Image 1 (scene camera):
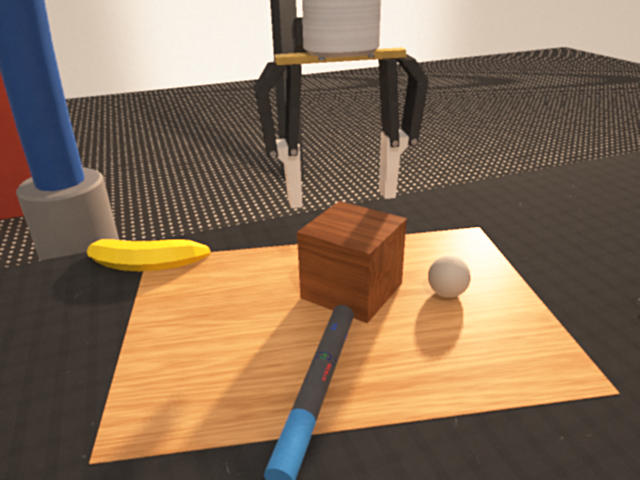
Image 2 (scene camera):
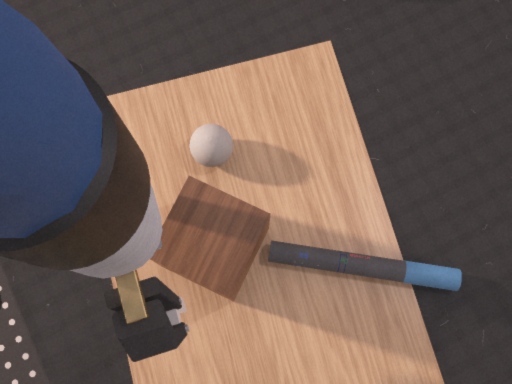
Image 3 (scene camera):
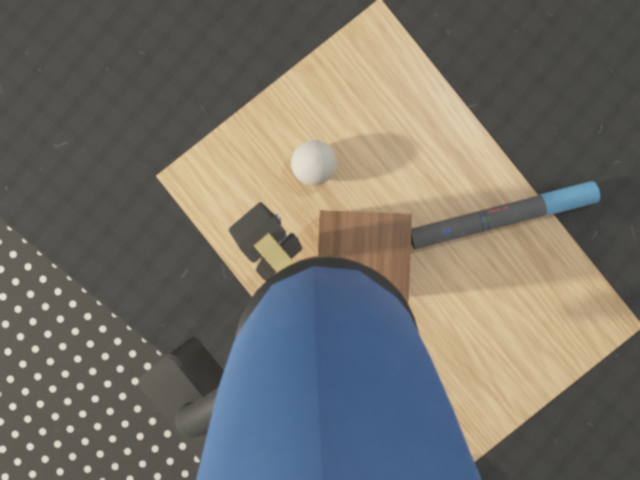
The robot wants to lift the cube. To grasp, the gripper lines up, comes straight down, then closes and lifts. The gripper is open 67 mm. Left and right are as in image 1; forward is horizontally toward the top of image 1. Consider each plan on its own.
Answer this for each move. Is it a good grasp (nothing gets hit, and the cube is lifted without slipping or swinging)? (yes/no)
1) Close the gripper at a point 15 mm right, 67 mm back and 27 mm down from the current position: no
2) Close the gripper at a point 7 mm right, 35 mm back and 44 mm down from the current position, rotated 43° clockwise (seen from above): yes
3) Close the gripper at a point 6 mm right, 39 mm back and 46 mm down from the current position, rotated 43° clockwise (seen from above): yes
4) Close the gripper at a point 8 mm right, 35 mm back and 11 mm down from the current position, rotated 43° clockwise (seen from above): yes
